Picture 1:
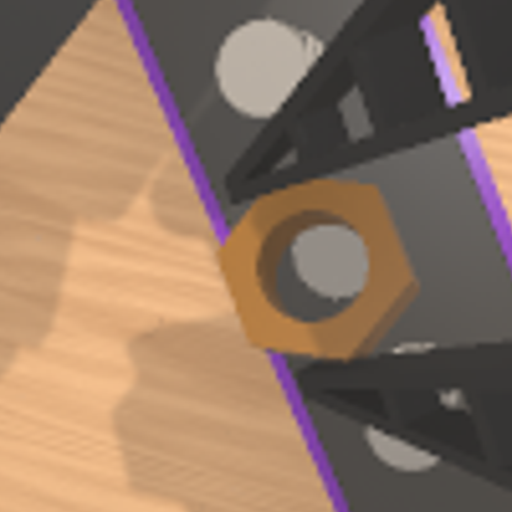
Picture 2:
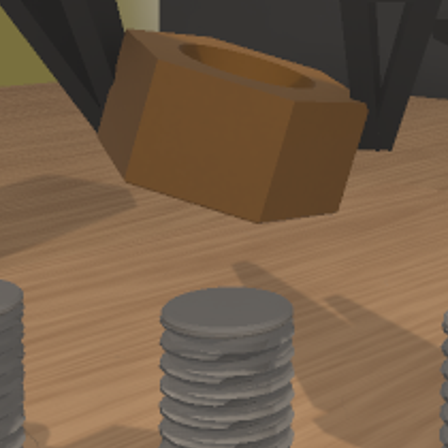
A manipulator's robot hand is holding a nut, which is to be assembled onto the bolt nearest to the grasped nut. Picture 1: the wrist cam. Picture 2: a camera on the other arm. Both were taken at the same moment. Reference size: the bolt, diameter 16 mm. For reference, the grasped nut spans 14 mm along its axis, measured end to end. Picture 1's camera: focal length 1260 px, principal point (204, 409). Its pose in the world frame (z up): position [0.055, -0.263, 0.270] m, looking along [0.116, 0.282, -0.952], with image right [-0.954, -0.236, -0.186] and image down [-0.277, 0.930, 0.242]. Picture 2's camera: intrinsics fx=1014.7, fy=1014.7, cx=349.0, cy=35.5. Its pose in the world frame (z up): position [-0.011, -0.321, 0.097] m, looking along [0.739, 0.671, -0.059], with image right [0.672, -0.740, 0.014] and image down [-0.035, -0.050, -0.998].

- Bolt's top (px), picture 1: (338, 253)
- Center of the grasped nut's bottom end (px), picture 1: (327, 277)
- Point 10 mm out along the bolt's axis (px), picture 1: (332, 260)
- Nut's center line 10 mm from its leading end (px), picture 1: (316, 269)
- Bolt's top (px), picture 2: (227, 305)
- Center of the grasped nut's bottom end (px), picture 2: (215, 176)
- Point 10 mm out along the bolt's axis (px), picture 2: (228, 220)
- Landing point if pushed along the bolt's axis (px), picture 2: (215, 302)
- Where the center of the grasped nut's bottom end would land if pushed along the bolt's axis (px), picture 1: (335, 265)
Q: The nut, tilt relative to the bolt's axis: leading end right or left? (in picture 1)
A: Right
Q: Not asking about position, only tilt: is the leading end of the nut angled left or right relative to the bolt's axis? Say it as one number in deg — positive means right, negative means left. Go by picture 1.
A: 5
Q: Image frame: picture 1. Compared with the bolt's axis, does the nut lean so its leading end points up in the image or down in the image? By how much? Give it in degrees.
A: 15 degrees down
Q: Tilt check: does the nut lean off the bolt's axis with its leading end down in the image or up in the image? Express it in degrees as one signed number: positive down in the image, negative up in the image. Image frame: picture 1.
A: 15
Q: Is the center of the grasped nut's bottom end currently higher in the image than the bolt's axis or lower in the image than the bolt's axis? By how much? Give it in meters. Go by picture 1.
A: 0.0020 m lower
